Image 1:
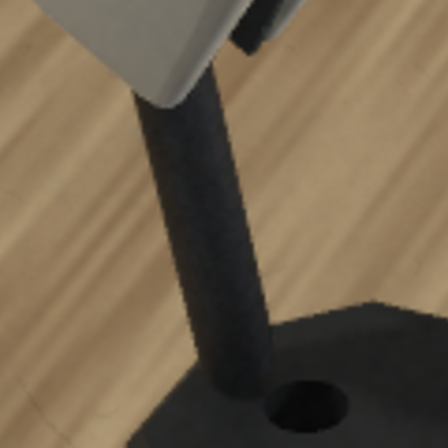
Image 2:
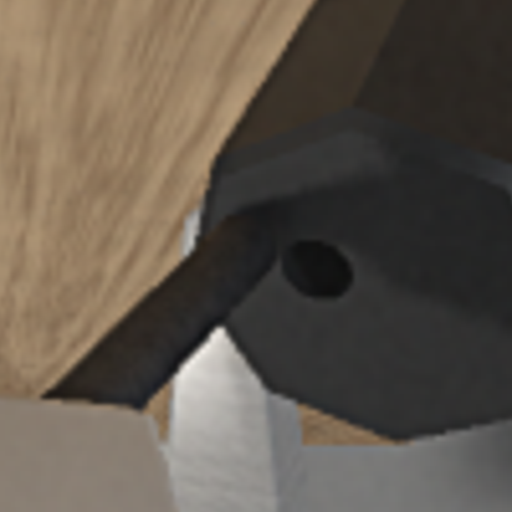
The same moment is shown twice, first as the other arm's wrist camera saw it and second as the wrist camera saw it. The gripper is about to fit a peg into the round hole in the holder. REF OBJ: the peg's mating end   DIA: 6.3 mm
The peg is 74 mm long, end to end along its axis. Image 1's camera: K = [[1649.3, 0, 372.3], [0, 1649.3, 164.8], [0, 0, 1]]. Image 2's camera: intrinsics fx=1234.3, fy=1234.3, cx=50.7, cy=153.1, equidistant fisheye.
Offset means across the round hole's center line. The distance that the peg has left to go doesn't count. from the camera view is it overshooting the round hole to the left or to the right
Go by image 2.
to the left
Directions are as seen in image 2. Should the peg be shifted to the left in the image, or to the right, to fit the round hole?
It should be shifted to the right.
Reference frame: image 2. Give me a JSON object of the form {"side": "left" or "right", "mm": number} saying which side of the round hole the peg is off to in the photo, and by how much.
{"side": "left", "mm": 7}
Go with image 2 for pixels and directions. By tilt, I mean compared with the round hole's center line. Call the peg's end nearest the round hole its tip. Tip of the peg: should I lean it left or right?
Left.
